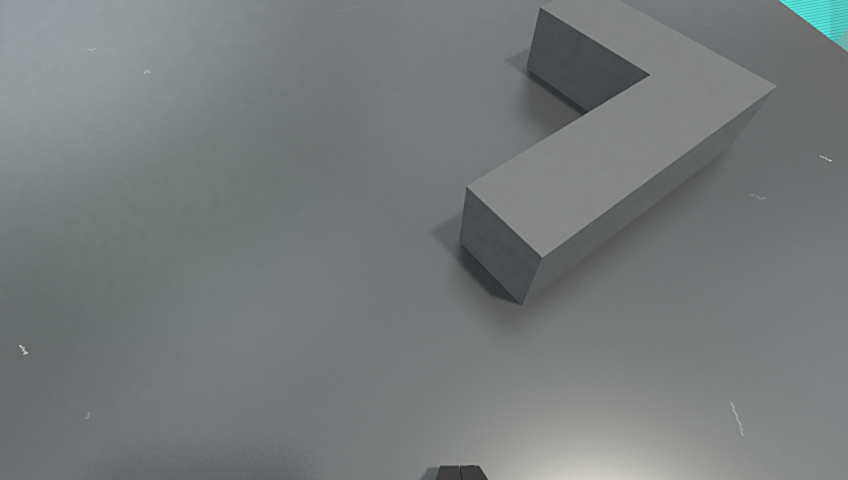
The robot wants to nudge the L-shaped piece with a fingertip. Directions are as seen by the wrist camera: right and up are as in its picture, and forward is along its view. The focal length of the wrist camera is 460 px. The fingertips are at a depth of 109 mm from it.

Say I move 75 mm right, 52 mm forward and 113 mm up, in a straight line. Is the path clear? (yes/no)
no

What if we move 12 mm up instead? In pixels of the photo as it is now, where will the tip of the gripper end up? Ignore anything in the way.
(459, 424)

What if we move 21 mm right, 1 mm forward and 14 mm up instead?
(546, 414)
